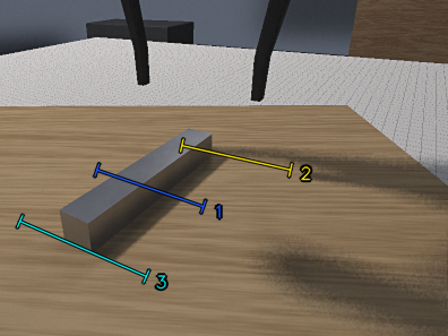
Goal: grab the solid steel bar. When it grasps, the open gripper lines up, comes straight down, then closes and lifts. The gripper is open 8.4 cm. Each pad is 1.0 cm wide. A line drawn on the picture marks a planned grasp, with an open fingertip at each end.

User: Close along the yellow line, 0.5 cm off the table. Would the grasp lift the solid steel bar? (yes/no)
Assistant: no
